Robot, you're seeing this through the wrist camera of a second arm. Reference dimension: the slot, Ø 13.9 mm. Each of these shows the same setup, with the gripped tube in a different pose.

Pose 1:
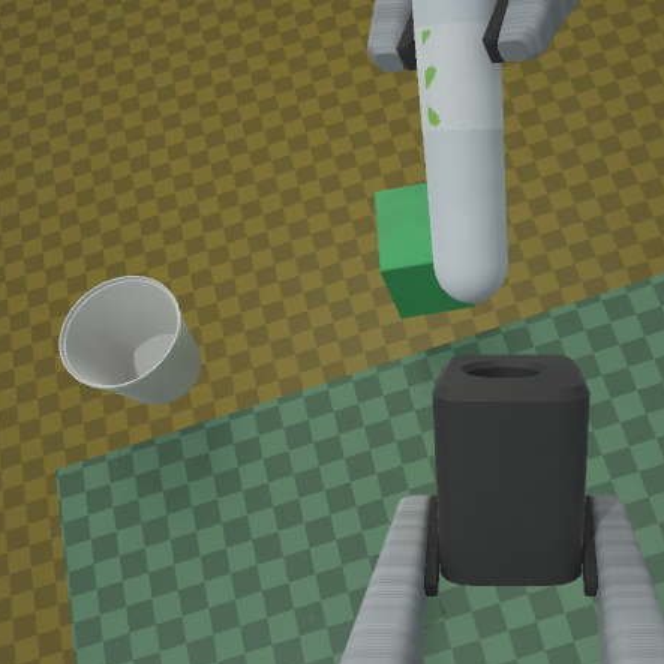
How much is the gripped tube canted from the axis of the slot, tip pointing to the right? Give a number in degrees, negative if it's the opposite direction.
+2
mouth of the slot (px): (503, 368)

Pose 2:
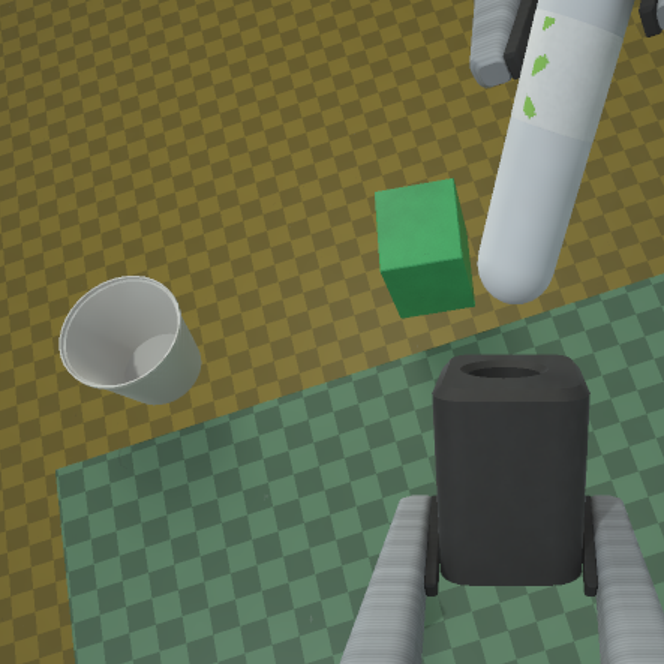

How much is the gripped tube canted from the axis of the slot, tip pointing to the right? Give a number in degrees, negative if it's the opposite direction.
-15
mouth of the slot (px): (503, 368)

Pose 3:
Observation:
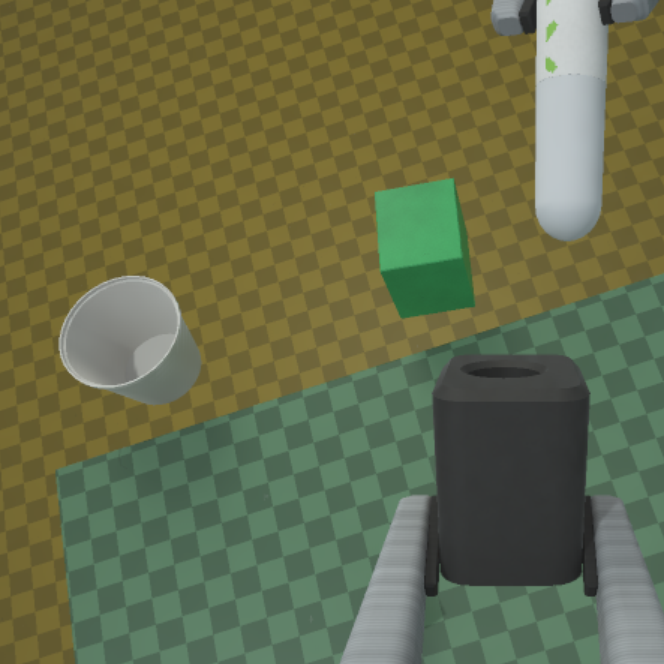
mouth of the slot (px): (503, 368)

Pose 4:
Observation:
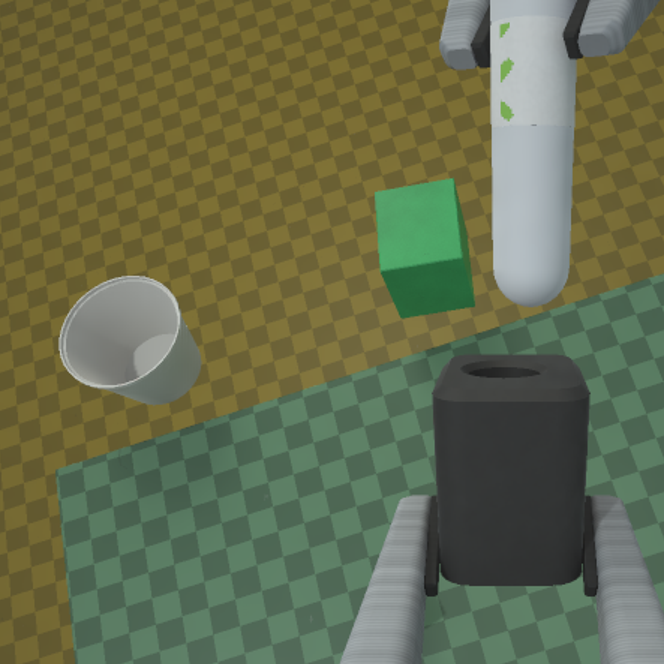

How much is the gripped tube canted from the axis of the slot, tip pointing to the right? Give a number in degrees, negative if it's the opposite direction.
0
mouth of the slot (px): (503, 368)

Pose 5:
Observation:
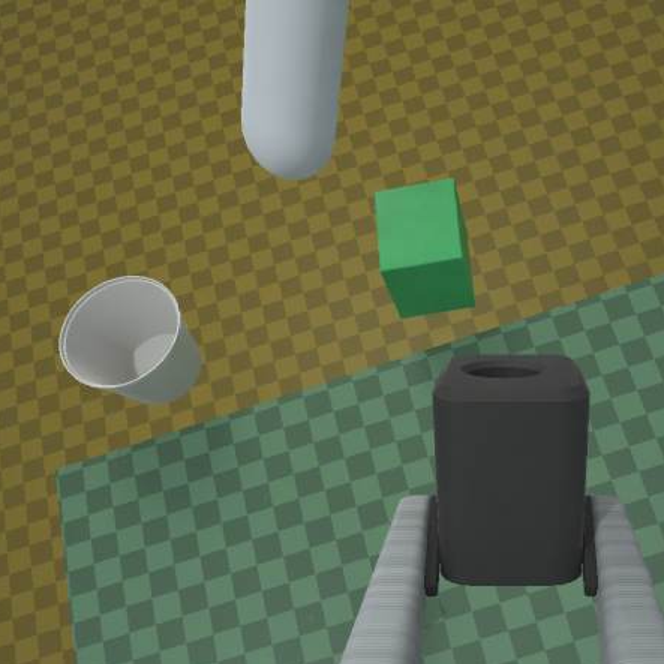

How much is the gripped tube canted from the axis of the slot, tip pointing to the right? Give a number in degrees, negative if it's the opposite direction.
-13
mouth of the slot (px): (503, 368)

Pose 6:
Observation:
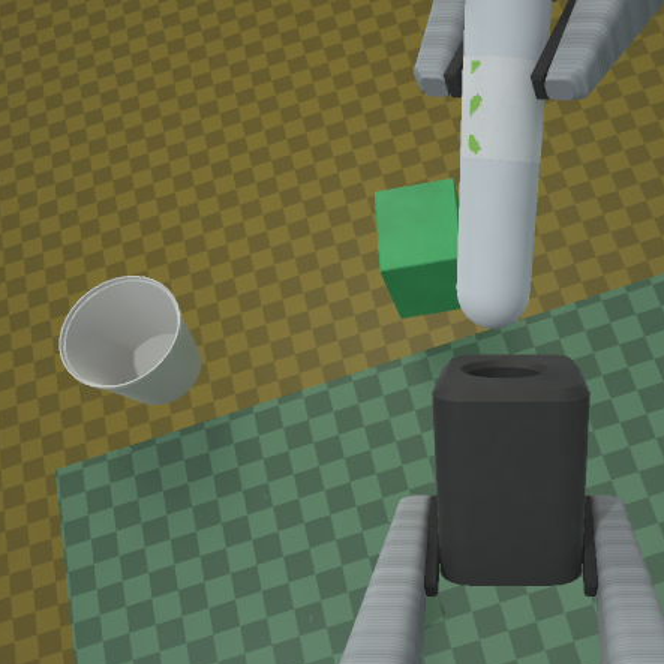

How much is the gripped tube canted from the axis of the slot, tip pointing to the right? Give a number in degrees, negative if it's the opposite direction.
-4
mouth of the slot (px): (503, 368)

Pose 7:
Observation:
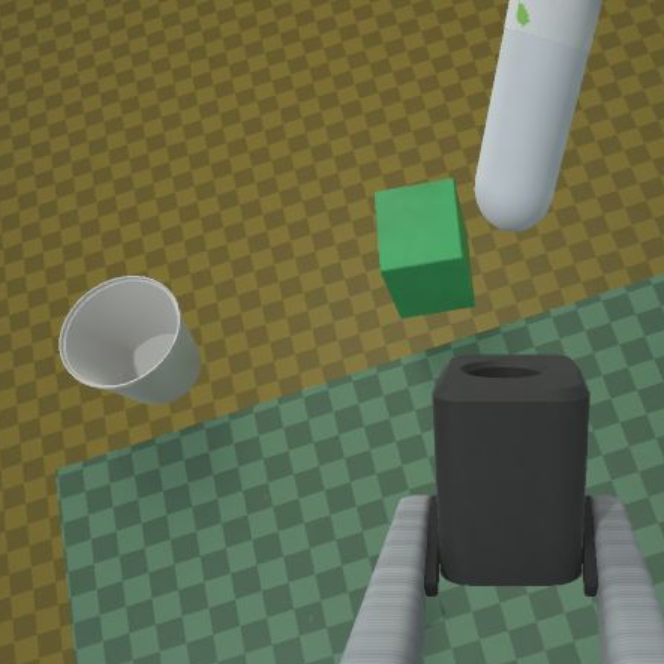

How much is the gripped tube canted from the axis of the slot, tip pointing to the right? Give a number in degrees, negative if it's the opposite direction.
-14
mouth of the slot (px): (503, 368)

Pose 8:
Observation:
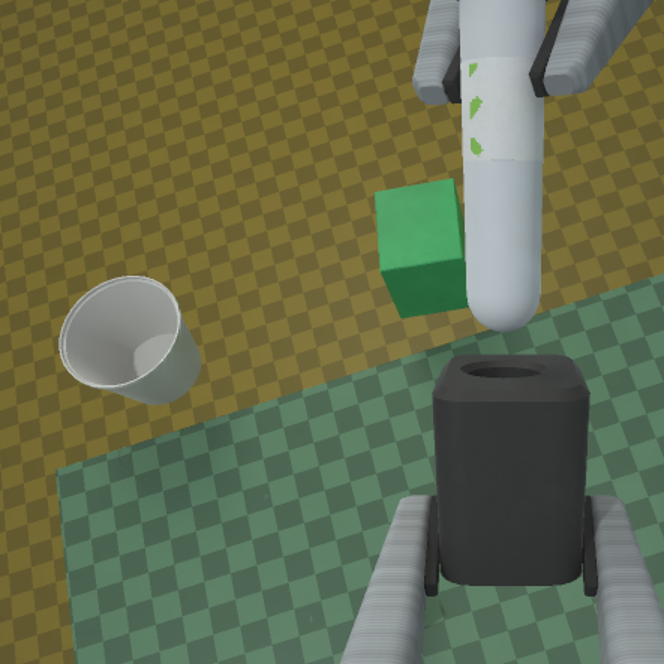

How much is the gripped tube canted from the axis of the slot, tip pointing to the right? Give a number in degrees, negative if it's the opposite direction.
0
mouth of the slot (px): (503, 368)
